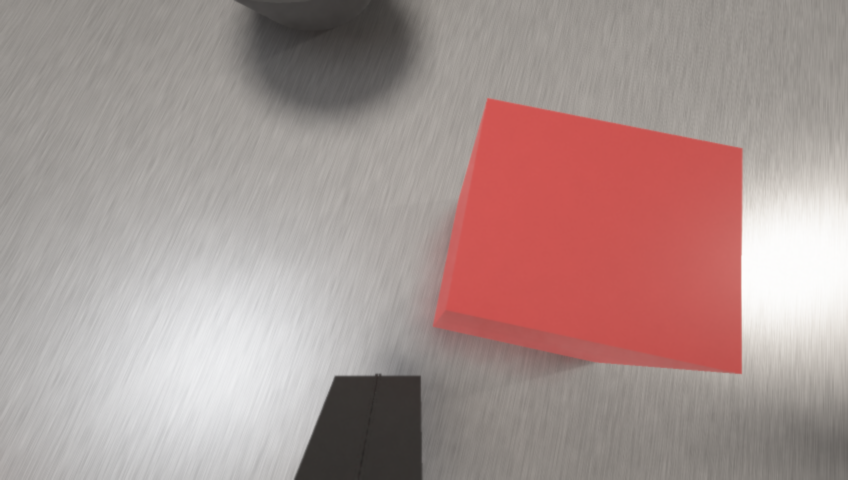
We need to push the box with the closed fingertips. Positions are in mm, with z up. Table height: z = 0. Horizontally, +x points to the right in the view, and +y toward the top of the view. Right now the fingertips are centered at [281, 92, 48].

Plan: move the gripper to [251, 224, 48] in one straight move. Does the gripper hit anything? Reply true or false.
false

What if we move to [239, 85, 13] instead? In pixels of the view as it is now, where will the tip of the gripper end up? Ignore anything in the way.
[266, 417]

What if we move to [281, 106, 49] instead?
[379, 357]

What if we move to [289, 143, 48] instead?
[409, 232]

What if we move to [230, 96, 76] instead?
[118, 409]

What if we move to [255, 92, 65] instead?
[256, 425]

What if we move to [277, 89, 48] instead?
[364, 421]
